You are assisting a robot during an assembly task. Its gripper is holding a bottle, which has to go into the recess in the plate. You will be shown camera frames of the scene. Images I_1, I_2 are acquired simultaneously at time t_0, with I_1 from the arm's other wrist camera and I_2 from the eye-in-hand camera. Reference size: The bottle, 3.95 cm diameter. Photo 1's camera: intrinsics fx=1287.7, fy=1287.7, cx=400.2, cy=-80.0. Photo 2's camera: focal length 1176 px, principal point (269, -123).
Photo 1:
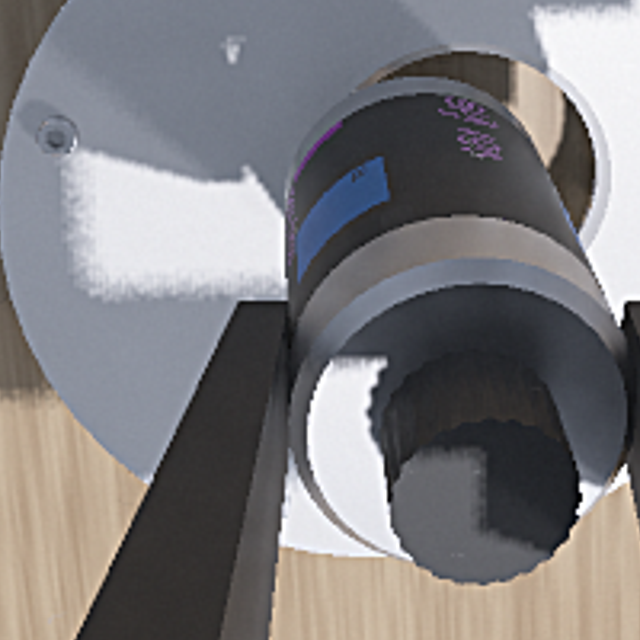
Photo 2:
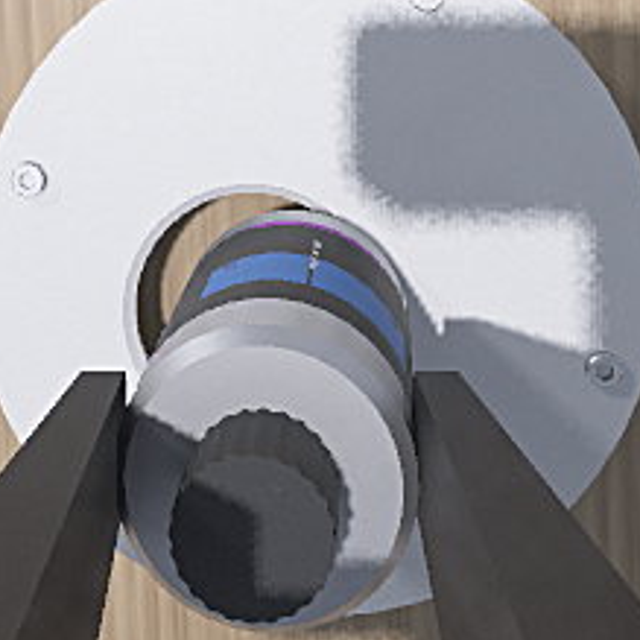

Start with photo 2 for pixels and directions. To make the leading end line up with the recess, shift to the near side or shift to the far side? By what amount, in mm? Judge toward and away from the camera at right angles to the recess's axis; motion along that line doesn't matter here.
Far side, 1 mm
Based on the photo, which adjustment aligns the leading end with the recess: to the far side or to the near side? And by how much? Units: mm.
Far side, 1 mm
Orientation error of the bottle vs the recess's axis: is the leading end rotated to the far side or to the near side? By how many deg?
0.0°
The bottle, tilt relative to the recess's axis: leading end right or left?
Right
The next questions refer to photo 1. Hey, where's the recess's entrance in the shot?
(464, 182)
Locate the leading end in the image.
(414, 192)
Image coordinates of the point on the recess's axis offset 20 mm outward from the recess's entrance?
(474, 246)
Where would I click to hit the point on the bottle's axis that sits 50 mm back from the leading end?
(460, 389)
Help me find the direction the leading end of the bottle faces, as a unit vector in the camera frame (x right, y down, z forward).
[-0.09, -0.25, 0.96]
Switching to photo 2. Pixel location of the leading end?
(295, 319)
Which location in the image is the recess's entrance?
(251, 313)
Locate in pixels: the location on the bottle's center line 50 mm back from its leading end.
(267, 459)
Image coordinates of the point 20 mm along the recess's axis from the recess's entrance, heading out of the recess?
(245, 359)
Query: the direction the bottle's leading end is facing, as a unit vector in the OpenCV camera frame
[0.09, 0.01, 1.00]
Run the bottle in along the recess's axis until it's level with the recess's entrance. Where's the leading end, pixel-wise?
(295, 313)
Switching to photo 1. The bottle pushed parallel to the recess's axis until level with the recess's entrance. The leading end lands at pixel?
(413, 183)
